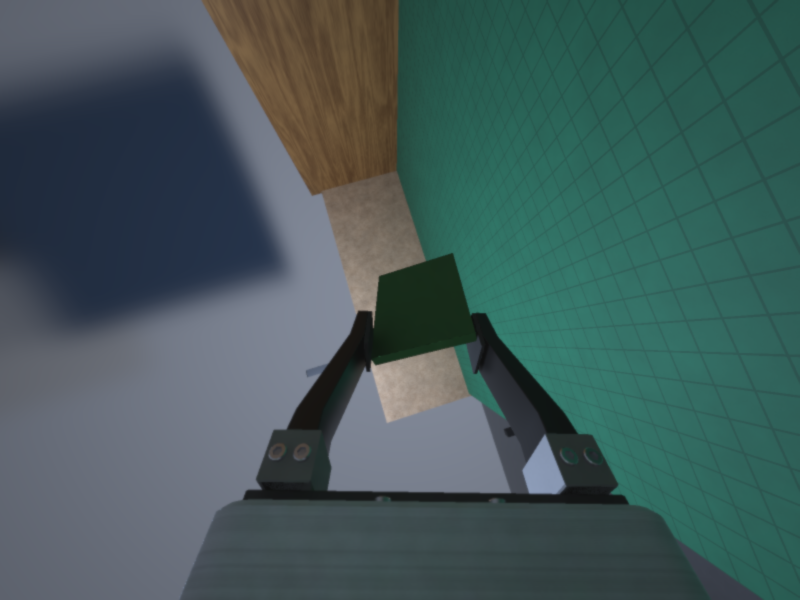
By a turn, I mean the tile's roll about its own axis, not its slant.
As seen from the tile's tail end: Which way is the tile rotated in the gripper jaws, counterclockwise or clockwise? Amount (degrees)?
22° counterclockwise
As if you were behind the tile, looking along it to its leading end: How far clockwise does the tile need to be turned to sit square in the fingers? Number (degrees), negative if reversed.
+22
